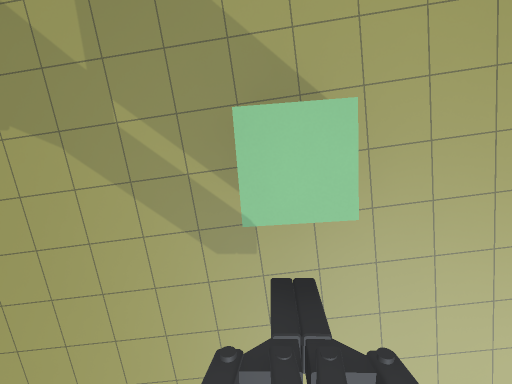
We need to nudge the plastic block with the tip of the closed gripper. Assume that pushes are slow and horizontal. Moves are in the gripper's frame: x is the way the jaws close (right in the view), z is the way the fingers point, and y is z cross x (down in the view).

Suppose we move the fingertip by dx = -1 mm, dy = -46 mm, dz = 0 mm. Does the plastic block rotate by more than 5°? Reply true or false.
false

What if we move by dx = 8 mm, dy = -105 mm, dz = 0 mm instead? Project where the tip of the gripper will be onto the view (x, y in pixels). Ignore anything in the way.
[318, 14]

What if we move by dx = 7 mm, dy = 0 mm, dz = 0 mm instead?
[308, 293]
